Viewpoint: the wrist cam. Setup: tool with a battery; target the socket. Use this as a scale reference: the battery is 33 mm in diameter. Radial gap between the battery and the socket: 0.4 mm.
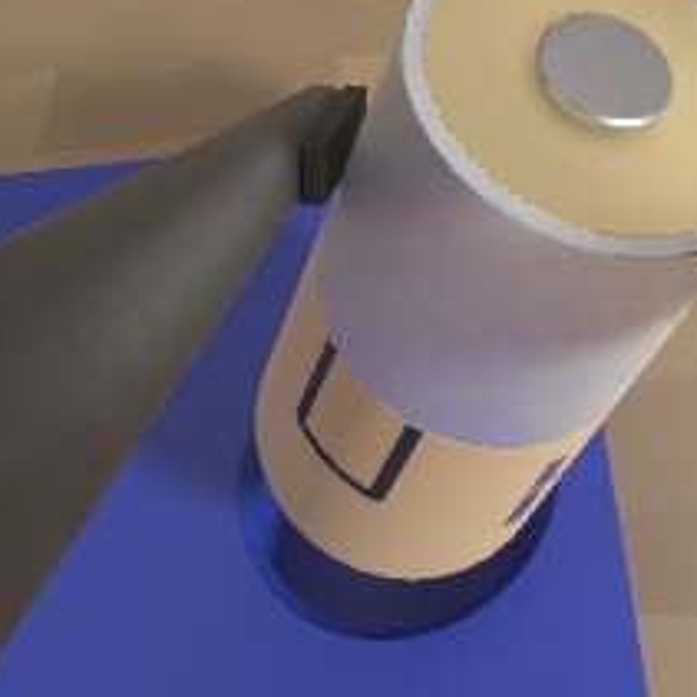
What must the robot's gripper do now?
Tilt the battery's top 18 degrees to the left and 5 degrees away from the viewer, pivoting on its tip. Shift the battery 1.5 mm to the left and 1.1 mm away from the viewer. Then slide it straight in.
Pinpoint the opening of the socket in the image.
(400, 465)
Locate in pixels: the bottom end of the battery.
(408, 419)
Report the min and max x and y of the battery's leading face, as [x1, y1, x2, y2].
[255, 284, 549, 579]
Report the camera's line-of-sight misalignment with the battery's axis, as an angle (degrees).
29 degrees
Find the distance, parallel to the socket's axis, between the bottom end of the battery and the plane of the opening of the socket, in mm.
12.3 mm
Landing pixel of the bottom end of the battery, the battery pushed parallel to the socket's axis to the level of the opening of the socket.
(415, 472)
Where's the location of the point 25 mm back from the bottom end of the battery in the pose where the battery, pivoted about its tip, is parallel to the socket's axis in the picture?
(390, 292)
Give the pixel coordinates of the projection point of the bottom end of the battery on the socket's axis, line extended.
(392, 413)
